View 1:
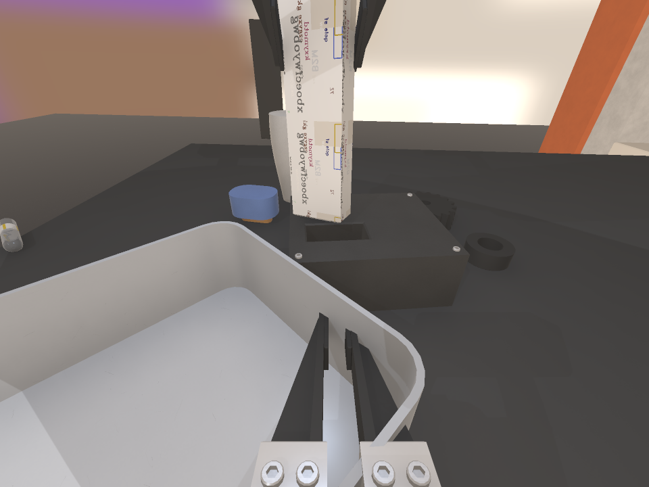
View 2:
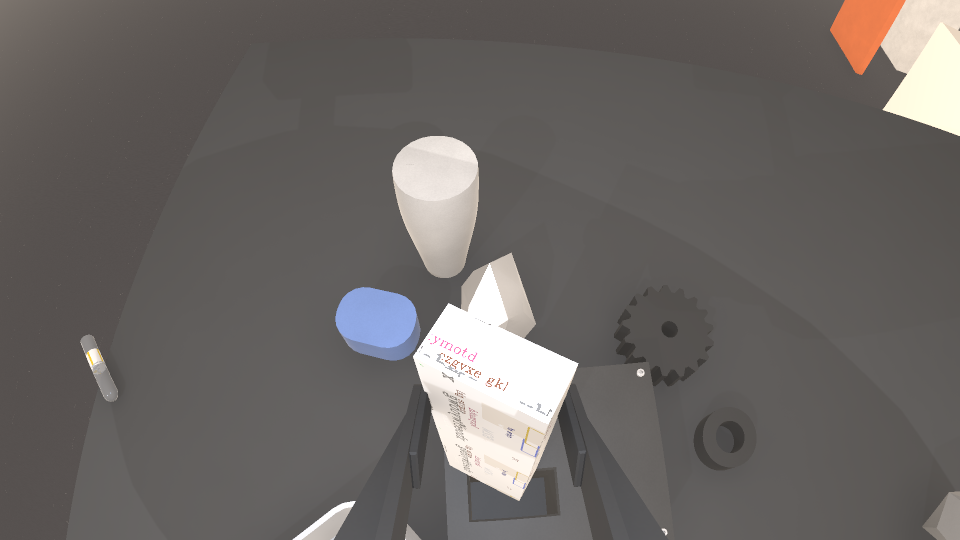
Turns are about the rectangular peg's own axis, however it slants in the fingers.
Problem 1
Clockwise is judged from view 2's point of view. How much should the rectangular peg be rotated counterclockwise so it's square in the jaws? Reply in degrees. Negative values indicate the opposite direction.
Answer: 29
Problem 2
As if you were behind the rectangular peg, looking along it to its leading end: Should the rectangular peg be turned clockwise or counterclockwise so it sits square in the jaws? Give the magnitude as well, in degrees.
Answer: 29° counterclockwise
